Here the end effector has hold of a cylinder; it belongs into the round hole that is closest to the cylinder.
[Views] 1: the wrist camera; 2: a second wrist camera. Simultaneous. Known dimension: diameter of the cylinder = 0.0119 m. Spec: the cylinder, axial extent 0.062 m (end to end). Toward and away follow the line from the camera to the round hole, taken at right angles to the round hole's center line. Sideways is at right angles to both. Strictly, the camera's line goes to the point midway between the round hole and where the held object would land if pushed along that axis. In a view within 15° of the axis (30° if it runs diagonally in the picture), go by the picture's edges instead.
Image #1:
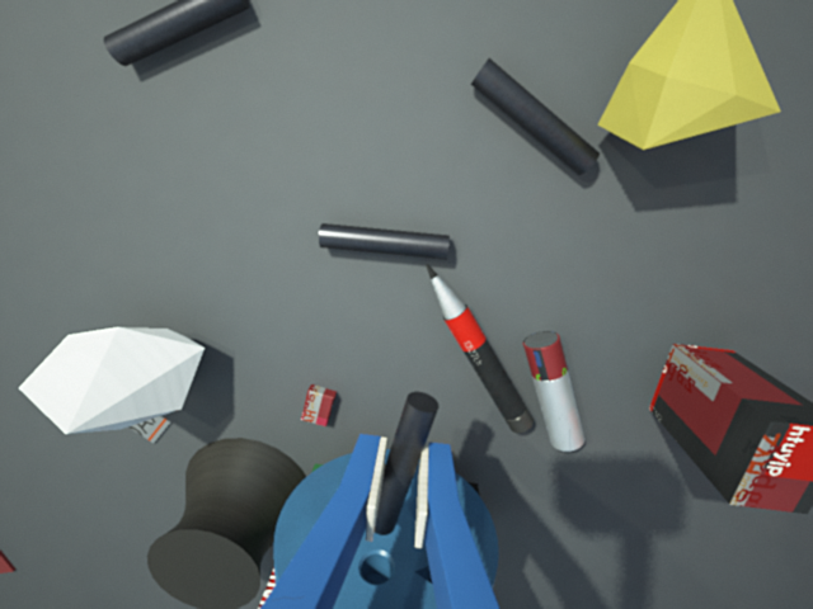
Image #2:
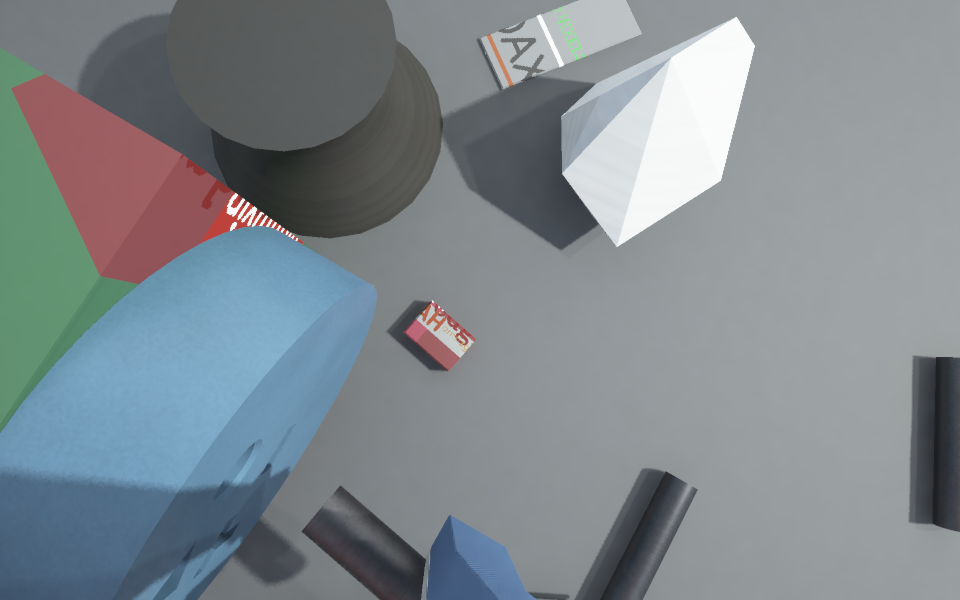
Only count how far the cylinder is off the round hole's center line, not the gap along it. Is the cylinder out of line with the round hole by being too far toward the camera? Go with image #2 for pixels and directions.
No
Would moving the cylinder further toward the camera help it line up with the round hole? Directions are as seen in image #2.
Yes
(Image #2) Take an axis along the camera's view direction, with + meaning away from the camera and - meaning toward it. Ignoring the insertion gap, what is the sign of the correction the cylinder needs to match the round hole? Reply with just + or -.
-
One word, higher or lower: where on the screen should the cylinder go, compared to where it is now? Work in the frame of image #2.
lower
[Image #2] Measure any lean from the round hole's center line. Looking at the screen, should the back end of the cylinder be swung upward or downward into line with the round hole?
upward
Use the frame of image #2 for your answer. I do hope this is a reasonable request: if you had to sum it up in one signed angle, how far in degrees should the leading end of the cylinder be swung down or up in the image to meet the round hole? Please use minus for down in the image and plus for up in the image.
-10°
